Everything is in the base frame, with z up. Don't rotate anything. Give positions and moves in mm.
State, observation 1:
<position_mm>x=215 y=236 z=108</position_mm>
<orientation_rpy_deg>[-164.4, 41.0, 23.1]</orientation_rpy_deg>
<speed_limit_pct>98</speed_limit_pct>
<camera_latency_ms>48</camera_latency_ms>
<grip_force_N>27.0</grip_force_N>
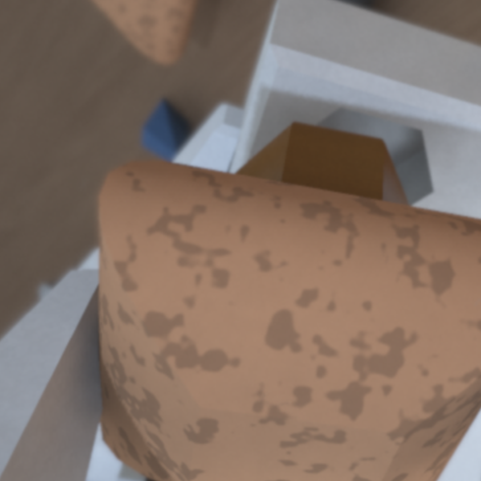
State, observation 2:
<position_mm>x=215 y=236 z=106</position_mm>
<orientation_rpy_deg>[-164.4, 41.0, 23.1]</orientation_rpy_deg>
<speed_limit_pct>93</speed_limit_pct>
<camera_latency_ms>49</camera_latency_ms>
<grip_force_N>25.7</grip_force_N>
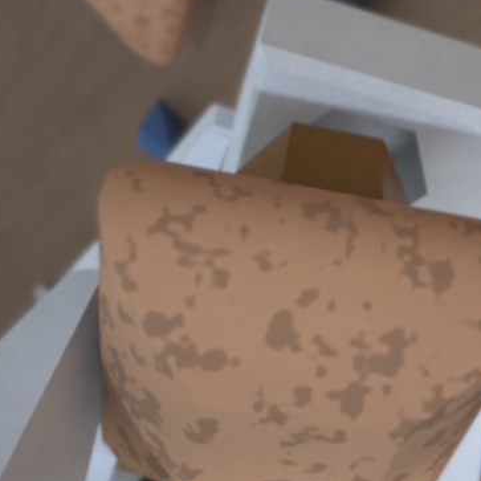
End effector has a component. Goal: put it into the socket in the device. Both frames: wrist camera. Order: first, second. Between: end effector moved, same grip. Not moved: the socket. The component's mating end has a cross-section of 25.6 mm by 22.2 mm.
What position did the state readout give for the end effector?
x=215 y=236 z=106

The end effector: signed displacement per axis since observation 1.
x=0 y=0 z=-2

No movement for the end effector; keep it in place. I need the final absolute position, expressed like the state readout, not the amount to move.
x=215 y=236 z=106
